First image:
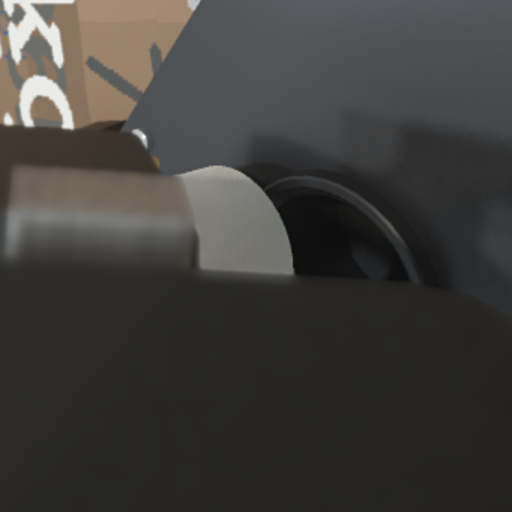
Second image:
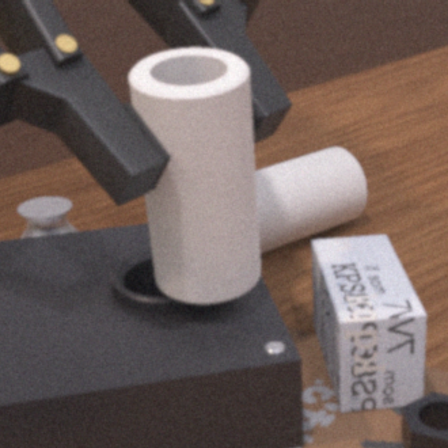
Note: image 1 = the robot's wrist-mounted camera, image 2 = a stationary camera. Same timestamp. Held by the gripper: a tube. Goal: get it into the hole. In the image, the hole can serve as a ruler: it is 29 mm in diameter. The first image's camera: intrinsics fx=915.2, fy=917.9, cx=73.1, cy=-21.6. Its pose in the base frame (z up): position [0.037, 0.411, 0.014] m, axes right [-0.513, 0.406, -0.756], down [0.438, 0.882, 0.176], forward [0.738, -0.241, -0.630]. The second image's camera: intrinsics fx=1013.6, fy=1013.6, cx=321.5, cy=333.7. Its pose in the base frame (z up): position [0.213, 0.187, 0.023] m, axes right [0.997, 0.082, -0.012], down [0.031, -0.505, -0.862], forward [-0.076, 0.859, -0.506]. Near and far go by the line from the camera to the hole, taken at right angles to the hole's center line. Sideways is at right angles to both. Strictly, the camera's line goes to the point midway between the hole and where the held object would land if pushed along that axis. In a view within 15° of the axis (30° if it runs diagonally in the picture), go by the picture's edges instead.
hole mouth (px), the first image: (327, 282)
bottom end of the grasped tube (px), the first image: (230, 245)
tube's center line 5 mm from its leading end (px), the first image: (210, 252)
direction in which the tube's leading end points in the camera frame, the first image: [0.80, -0.07, 0.59]
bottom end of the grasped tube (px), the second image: (208, 272)
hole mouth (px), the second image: (174, 270)
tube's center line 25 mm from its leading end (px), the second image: (200, 190)
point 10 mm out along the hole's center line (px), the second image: (171, 237)
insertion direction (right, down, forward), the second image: [0.01, 0.86, 0.51]
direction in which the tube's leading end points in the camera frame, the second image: [0.01, 0.79, 0.61]
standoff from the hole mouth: 5.3 mm
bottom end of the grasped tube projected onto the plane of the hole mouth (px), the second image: (209, 290)
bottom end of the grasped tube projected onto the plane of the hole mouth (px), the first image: (249, 235)

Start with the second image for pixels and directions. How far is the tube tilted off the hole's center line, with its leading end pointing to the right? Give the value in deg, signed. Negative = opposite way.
1

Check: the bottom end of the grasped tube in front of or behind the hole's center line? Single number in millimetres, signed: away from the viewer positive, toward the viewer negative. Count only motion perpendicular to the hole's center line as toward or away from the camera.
-13.6

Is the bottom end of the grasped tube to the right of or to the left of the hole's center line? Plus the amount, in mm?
right, 9.1 mm

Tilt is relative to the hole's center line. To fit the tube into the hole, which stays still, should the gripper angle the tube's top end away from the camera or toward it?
Angle the top end 7 degrees away from the camera.

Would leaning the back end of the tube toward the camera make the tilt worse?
Yes

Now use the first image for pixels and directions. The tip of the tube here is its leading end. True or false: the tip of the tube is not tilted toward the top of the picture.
True

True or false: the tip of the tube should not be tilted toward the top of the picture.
False
